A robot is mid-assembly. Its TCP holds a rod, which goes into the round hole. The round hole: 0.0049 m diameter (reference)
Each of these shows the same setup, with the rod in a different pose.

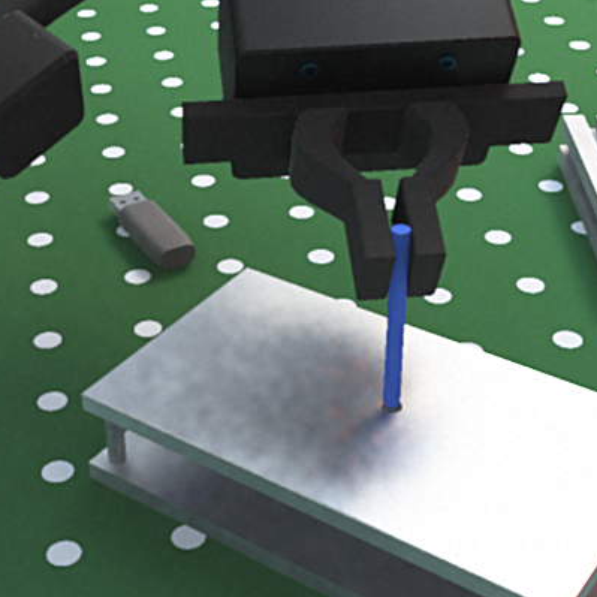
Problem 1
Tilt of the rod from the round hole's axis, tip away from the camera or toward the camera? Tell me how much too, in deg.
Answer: 0°
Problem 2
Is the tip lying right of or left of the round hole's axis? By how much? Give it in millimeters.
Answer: 0.2 mm left
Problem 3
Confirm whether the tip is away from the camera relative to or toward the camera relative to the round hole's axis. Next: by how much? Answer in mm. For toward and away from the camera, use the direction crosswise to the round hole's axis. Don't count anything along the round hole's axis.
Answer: 0.2 mm toward
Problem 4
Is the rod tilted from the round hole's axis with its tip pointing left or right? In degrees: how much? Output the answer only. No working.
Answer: 0°
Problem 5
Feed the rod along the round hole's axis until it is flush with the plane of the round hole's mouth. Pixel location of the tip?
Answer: [391, 406]

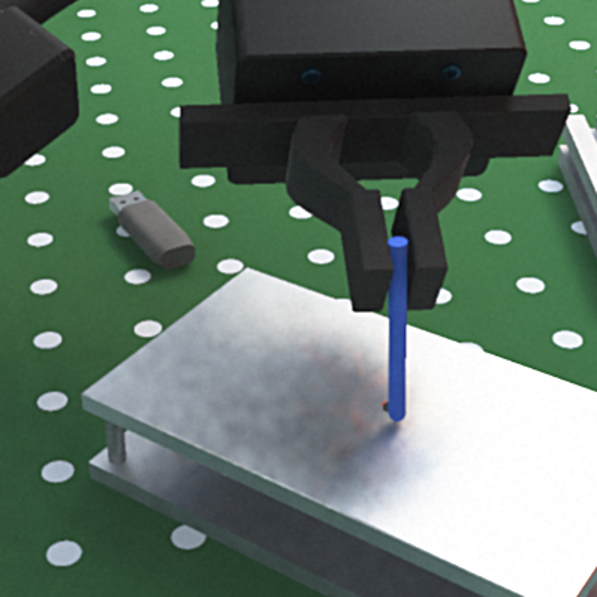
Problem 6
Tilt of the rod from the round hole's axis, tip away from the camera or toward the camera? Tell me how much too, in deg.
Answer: 0°
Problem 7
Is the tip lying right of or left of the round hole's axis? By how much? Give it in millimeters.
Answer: 1.5 mm right
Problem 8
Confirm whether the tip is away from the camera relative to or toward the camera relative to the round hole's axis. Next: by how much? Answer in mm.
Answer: 6.0 mm toward
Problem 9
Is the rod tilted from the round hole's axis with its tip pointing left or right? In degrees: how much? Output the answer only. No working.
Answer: 2° right
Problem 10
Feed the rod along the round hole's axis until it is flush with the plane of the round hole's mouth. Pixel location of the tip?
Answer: [397, 421]
